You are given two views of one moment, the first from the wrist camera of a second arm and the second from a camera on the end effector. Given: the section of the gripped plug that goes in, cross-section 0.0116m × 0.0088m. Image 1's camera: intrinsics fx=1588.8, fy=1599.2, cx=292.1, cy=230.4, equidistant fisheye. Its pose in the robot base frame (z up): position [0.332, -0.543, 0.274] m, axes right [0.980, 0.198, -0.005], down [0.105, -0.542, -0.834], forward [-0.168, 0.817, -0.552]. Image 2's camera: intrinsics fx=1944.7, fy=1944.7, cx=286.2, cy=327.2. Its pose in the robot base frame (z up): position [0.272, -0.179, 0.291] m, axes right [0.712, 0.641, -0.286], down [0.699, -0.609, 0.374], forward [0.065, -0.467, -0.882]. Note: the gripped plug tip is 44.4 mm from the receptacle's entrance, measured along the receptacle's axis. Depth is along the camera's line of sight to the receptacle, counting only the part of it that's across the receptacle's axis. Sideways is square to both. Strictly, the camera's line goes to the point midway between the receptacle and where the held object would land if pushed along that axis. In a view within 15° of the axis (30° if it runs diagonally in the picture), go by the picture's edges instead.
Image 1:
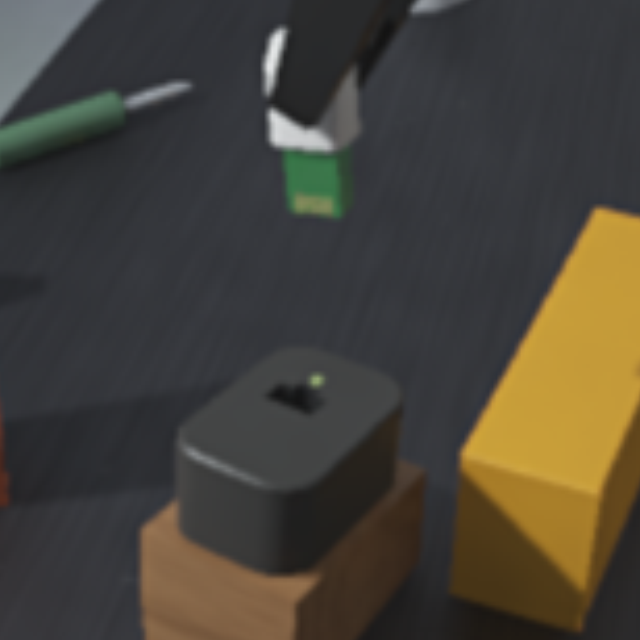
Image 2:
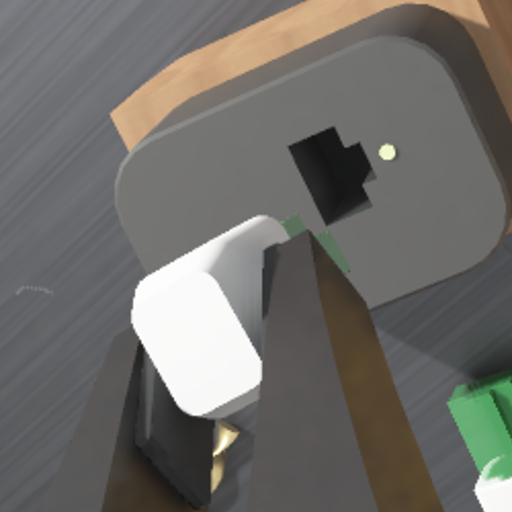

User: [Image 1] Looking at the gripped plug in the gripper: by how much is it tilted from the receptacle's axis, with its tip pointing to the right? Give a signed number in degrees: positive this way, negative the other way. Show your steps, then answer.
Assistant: Tip at (321, 208)
10 mm back along its center line: (318, 163)
If it were straight, that would be at (324, 164)
The difference has a component of 6.6 px to the left
At about 4.96 px/mm, that's 6.6 / 4.96 = 1.3 mm
Its tail end leans asin(1.3 / 10) = 7° that way, so its tip points to the right
Answer: 7

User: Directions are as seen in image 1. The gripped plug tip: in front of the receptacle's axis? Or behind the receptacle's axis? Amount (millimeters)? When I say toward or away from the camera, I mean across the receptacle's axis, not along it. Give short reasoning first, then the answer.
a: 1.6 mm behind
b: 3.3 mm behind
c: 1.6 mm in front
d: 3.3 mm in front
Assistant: Image 1: tip at (321, 208), receptacle at (295, 398)
Image 2: tip at (298, 272), receptacle at (330, 176)
Let g be the gap along the axis, d the offset away from image 1's camera, and s the offset to the right in image 1
s ≈ 2.6 mm
In image 1 it looks 38.7 mm out along the axis: 0.83 g + 0.56 d = 38.7
In image 2 it looks 10.8 mm out along the axis: 0.31 g - 0.95 d + 0.05 s = 10.8
Solving: g = 44.4 mm, d = 3.3 mm
Answer: b

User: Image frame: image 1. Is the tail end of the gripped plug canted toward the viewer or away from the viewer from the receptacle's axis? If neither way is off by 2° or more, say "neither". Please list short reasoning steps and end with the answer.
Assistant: Tip at (321, 208)
10 mm back along its center line: (318, 163)
If it were straight, that would be at (324, 164)
The difference has a component of 1.5 px away from the viewer
At about 2.16 px/mm, that's 1.5 / 2.16 = 0.7 mm
Its tail end leans asin(0.7 / 10) = 4° that way, so its tip points toward the viewer
Answer: away

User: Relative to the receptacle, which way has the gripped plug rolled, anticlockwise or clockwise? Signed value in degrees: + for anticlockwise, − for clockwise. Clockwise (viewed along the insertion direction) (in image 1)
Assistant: 6
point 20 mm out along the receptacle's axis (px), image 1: (301, 319)
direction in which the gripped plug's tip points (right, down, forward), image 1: [0.08, 0.91, 0.40]
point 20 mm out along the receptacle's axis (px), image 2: (302, 219)
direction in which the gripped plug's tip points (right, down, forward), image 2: [0.26, -0.20, 0.94]
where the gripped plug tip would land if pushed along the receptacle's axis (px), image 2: (360, 167)
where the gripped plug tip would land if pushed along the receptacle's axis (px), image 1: (308, 390)
